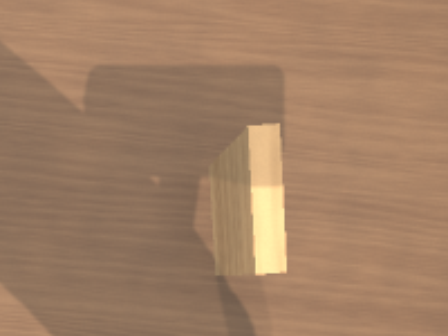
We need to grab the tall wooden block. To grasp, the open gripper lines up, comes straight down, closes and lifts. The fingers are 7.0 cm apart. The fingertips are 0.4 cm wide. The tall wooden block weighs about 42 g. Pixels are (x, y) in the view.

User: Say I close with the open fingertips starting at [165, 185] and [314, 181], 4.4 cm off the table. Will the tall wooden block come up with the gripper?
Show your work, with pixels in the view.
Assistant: Way in: clear.
The fingers overlap it by 5.4 cm from their tips.
Width at the pads: 1.2 cm
Once gripped, the pads press on it head-on.
Weight: about 42 g
Center of mass: [242, 211], 1.3 cm horizontally from the middle of where it's gripped
The pads can hold that.
Answer: Yes
